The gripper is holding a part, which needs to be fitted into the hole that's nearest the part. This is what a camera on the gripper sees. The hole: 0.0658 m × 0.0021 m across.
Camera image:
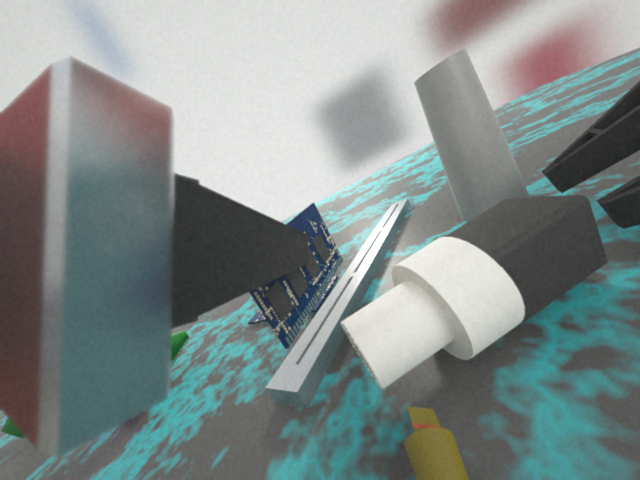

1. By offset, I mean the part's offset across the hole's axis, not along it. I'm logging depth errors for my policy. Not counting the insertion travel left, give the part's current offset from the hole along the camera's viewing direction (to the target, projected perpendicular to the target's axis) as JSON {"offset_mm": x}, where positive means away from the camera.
{"offset_mm": -4.3}
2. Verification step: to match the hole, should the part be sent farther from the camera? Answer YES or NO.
YES
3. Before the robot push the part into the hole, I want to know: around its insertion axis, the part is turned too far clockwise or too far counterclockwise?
Too far counterclockwise
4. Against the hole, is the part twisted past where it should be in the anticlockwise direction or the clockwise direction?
anticlockwise
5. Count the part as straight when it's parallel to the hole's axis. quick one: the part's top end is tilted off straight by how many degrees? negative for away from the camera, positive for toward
+3°
